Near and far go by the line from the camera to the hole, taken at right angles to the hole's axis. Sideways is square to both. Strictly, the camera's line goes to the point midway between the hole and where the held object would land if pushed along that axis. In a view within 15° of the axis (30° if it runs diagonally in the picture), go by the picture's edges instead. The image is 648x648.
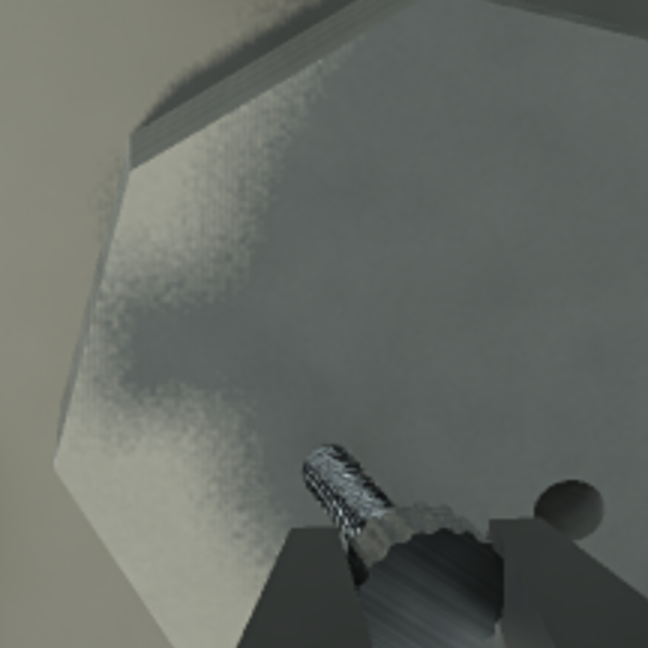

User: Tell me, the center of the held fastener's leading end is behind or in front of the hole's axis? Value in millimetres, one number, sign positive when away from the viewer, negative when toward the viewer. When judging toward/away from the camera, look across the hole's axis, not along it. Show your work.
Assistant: Tip at (327, 468), hole at (568, 511)
Gap along the axis ≈ 1.8 mm
Pushed straight in, it lands at (324, 460)
Its miss has a component of 144.3 px toward the viewer
Scale that way ≈ 9.94 px/mm
Offset = 144.3 / 9.94 = 14.5 mm
Answer: -14.5
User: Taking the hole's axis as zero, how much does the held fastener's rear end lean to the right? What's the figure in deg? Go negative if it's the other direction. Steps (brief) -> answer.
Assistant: Tip at (327, 468)
20 mm back along its center line: (414, 577)
If it were straight, that would be at (363, 580)
The difference has a component of 46.2 px to the right
At about 13.26 px/mm, that's 46.2 / 13.26 = 3.5 mm
Its rear end leans asin(3.5 / 20) = 10° that way, so its tip points to the left
Answer: 10
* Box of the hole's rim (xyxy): [533, 480, 604, 542]
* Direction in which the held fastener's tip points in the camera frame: [-0.12, -0.31, 0.94]
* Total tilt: 11°
